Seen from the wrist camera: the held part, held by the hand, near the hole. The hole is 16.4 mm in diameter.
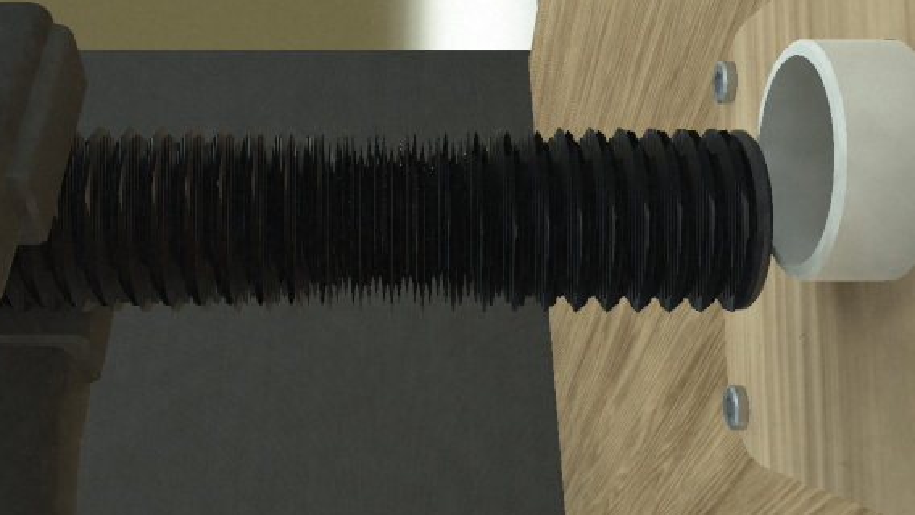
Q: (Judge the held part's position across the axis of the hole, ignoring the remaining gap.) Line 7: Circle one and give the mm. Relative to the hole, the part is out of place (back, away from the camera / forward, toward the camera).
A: Back, away from the camera, 8 mm
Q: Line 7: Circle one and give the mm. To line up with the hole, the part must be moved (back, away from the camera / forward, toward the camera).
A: Forward, toward the camera, 8 mm
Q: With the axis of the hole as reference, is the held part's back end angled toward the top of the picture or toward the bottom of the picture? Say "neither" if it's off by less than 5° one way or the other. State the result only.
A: neither
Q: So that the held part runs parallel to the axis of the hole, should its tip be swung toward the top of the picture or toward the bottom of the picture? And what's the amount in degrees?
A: 0°
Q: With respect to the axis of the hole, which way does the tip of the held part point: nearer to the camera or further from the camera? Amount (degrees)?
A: 0°
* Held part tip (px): (744, 219)
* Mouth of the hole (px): (792, 160)
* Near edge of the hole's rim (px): (834, 157)
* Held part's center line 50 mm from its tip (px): (158, 219)
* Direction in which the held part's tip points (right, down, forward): [1.00, 0.00, 0.00]
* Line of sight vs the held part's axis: 72°
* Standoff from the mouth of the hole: 1 mm
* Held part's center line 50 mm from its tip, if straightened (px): (158, 219)
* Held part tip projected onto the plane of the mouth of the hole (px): (757, 219)
